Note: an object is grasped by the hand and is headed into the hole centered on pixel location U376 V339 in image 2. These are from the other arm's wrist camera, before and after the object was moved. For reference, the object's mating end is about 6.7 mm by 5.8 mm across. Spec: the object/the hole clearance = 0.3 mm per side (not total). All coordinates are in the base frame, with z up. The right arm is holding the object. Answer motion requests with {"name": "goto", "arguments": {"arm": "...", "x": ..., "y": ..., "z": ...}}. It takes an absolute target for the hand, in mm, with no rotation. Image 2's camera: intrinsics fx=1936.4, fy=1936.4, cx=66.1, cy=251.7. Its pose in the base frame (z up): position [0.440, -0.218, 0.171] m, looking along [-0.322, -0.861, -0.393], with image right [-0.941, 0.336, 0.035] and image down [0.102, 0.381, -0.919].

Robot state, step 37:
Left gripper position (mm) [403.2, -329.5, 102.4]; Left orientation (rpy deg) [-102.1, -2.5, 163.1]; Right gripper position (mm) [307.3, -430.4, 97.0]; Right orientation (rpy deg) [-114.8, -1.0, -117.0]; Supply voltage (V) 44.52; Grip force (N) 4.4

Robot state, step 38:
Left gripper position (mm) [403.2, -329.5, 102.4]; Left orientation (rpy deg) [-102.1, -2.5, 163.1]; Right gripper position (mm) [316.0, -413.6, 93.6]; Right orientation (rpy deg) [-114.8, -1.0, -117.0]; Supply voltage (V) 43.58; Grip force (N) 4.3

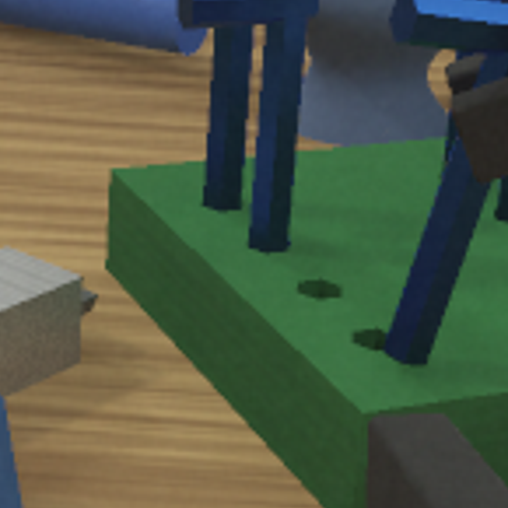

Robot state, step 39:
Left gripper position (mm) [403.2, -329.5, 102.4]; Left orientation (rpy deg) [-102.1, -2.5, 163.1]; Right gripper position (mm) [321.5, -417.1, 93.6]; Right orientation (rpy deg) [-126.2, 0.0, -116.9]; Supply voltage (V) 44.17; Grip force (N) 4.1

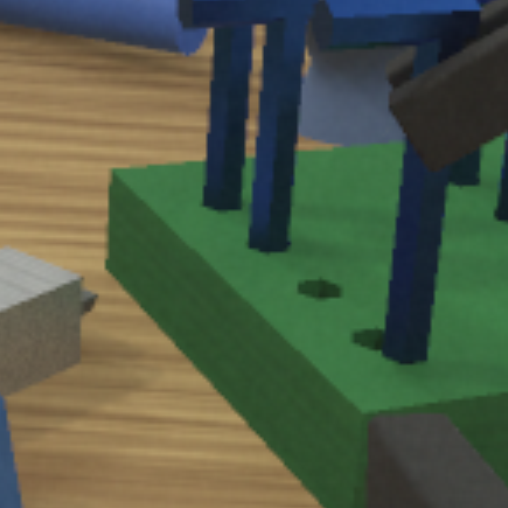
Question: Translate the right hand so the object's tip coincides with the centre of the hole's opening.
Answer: {"name": "goto", "arguments": {"arm": "right", "x": 321.3, "y": -424.9, "z": 92.2}}
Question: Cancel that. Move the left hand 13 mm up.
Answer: {"name": "goto", "arguments": {"arm": "left", "x": 403.2, "y": -329.5, "z": 115.4}}
